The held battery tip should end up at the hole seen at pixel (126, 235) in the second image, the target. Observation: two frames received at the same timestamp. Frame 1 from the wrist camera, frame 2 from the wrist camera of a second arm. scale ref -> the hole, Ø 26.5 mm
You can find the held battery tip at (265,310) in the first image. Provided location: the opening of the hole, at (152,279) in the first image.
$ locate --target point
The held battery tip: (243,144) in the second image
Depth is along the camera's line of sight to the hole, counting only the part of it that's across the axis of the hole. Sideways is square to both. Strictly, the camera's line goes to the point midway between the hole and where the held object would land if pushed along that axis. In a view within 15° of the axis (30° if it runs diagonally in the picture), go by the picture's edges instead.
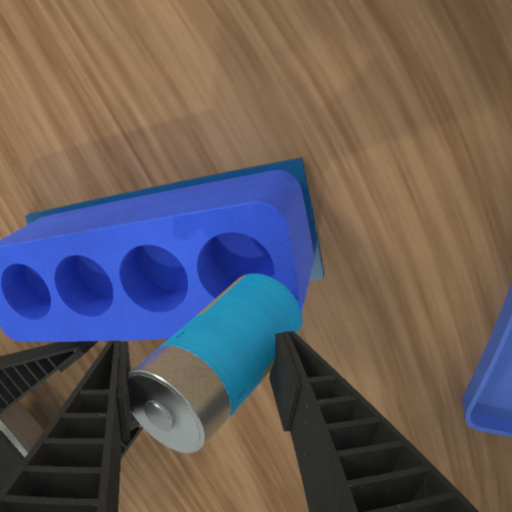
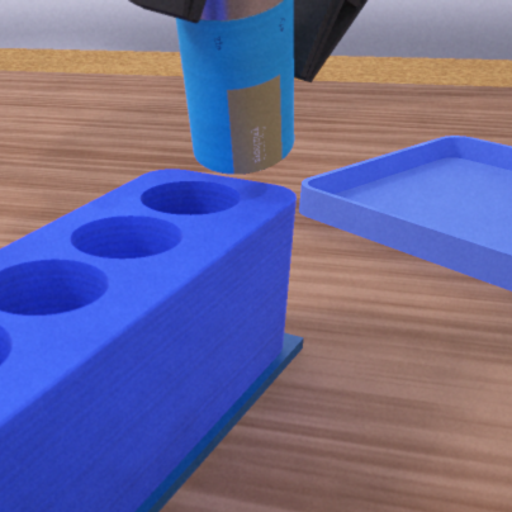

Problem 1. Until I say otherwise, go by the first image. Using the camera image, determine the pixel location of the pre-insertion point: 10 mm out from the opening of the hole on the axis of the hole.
(141,291)

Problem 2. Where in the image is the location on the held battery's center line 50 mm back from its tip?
(160,414)

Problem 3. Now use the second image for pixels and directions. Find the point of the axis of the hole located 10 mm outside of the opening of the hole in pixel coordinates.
(124,194)

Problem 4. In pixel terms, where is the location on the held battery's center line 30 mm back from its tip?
(235,30)

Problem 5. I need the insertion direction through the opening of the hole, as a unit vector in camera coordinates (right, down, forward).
[0.03, 0.83, 0.55]

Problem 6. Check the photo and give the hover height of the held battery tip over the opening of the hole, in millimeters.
12 mm

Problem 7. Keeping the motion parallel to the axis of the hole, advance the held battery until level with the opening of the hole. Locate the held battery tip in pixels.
(240,190)

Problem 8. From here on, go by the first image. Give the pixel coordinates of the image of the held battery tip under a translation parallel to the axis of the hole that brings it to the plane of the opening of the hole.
(272,293)

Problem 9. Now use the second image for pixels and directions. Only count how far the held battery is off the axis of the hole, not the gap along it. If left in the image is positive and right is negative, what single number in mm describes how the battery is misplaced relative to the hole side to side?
-28 mm

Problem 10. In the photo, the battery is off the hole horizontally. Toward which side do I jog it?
The left side

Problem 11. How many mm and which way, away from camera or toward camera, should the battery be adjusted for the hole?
31 mm toward the camera.

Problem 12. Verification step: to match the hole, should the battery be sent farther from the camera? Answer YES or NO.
NO

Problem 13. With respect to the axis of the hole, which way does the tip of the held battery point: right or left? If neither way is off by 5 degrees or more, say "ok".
Right

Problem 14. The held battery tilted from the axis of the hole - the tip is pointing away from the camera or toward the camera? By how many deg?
Away, 19 degrees

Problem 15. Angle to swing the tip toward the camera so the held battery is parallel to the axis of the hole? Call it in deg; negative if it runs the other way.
19
